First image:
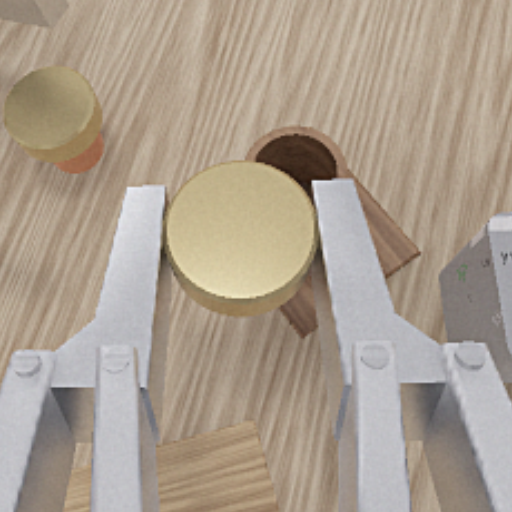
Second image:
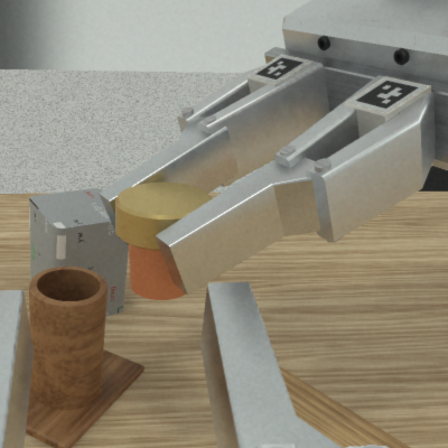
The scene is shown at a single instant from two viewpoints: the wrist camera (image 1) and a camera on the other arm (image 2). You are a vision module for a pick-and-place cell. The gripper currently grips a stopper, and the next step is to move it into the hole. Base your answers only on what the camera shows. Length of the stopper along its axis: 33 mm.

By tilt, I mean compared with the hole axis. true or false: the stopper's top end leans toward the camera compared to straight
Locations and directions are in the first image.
false

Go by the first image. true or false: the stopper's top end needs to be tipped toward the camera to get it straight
true

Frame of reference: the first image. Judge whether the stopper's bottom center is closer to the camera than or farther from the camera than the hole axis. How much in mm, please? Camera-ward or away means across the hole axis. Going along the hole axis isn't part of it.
29.2 mm closer

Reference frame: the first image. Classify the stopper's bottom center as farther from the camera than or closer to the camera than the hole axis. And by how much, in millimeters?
29.2 mm closer

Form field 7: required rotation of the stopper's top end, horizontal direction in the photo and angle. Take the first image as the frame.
Left, 3°

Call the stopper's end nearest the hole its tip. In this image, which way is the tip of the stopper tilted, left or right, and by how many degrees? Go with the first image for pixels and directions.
Left, 3 degrees

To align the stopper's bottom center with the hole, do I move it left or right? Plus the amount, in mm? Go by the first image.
15.2 mm right

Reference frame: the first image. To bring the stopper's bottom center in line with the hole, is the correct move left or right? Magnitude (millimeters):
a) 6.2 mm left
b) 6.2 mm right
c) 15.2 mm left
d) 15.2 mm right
d

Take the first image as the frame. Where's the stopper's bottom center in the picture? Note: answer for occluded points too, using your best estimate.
[240, 275]

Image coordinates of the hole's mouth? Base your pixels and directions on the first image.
[294, 172]

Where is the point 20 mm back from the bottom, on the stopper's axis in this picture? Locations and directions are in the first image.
[240, 248]

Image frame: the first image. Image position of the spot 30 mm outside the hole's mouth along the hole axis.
[297, 116]

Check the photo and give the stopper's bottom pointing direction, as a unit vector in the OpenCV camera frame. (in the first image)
[0.07, 0.37, 0.93]

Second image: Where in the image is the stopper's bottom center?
[159, 285]

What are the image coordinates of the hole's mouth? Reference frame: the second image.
[68, 284]

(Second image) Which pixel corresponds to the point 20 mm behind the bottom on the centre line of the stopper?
[162, 233]

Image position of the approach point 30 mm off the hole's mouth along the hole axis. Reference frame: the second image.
[70, 207]

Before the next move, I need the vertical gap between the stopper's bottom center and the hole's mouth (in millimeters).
2.2

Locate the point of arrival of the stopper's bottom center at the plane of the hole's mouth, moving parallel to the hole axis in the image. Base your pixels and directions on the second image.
[159, 291]

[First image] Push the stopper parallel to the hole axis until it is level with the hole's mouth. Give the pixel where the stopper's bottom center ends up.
[241, 278]

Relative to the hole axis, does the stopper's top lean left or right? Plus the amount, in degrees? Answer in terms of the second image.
4 degrees left

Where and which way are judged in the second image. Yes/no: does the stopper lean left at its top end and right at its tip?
yes
